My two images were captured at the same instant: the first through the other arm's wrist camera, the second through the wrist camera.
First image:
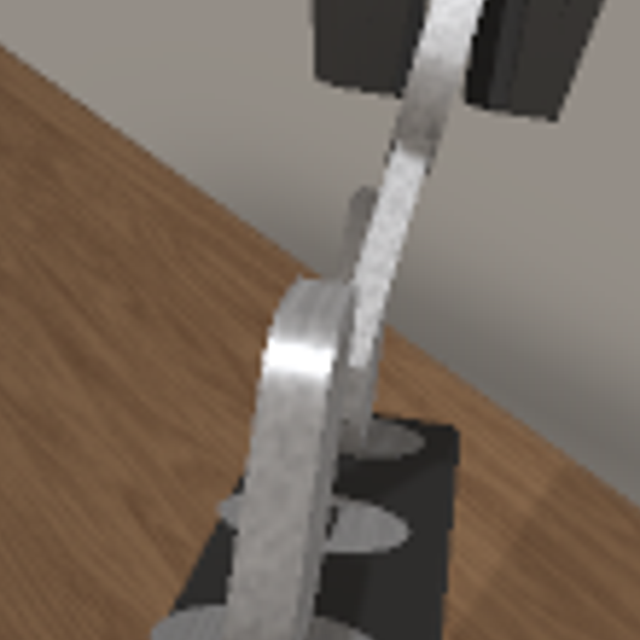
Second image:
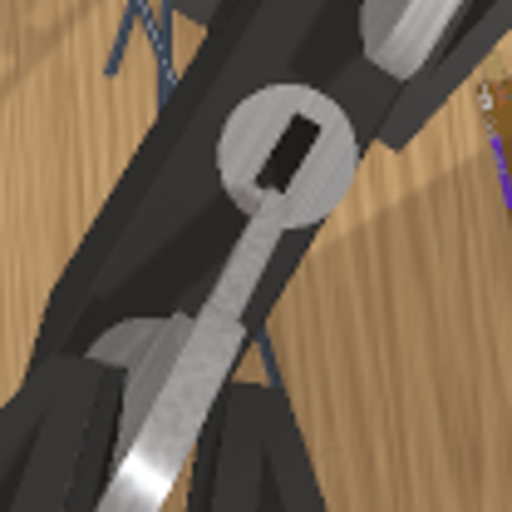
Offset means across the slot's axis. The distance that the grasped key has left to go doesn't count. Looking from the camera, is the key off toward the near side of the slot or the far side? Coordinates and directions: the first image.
Far side

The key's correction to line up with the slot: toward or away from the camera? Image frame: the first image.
Toward

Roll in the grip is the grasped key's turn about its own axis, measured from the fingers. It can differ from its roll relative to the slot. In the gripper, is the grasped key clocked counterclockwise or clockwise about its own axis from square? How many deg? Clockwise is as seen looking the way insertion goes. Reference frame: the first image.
20° clockwise

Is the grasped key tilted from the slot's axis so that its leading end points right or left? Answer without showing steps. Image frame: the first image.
Left

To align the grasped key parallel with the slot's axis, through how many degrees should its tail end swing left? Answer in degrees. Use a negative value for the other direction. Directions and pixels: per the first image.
+10

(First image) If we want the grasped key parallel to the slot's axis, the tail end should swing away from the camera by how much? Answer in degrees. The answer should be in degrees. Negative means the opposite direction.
-22

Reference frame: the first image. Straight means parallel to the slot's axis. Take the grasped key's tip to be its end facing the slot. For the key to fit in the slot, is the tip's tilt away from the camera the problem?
No

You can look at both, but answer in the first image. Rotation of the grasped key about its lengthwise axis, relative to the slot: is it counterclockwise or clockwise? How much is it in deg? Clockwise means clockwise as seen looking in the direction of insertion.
3° counterclockwise
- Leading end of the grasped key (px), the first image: (330,416)
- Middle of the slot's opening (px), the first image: (313,520)
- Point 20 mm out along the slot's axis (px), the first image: (355,224)
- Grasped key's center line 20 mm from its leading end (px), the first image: (411,151)
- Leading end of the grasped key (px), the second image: (276,201)
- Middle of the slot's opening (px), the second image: (287,155)
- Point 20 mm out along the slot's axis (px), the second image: (286,256)
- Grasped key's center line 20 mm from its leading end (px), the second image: (193,366)
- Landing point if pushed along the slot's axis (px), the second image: (277,171)
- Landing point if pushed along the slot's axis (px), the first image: (317,513)

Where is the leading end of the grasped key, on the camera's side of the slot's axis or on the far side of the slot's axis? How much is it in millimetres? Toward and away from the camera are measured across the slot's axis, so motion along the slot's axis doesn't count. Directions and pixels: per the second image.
2 mm to the far side

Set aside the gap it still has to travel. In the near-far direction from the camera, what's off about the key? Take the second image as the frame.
It's too far from the camera.
